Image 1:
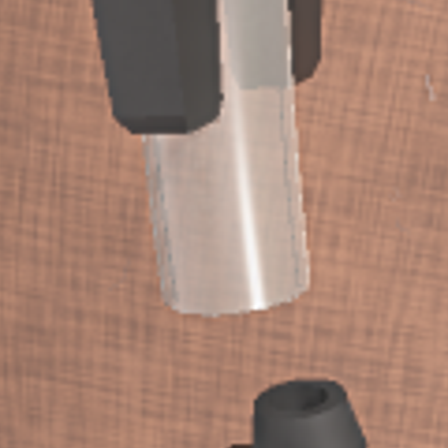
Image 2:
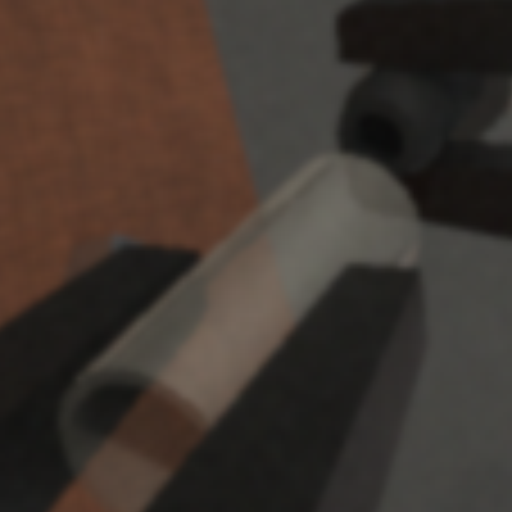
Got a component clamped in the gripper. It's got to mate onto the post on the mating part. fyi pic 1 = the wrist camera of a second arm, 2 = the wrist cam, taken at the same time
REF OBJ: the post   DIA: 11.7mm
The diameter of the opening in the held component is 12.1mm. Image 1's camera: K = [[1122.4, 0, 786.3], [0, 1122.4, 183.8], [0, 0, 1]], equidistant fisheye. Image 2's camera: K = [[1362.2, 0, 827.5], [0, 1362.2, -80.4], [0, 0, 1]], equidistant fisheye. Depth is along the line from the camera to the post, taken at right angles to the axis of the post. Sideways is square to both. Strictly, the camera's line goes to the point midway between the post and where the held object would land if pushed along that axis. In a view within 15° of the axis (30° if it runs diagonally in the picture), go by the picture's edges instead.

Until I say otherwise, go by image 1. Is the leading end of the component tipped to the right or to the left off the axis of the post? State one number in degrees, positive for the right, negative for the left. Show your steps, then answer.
Leading end at x=237, y=291
10 mm back along its center line: x=224, y=186
If it were straight, that would be at x=222, y=186
The difference has a component of 2.0 px to the right
At about 10.64 px/mm, that's 2.0 / 10.64 = 0.2 mm
Its tail end leans asin(0.2 / 10) = 1° that way, so its leading end points to the left
Final answer: -1
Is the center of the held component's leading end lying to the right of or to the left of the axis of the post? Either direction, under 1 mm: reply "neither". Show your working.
Leading end at x=237, y=291, post at x=299, y=398
Gap along the axis ≈ 10.8 mm
Pushed straight on, it lands at x=255, y=397
Its miss has a component of 43.4 px to the left
Scale that way ≈ 10.11 px/mm
Offset = 43.4 / 10.11 = 4.3 mm
Final answer: left
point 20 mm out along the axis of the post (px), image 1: x=269, y=194
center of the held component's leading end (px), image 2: x=352, y=221
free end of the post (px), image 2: x=377, y=140
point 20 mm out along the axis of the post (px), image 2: x=310, y=213
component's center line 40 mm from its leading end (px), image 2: x=171, y=427
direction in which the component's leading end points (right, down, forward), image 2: [0.02, -0.18, 0.98]
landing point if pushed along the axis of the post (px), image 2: x=384, y=181
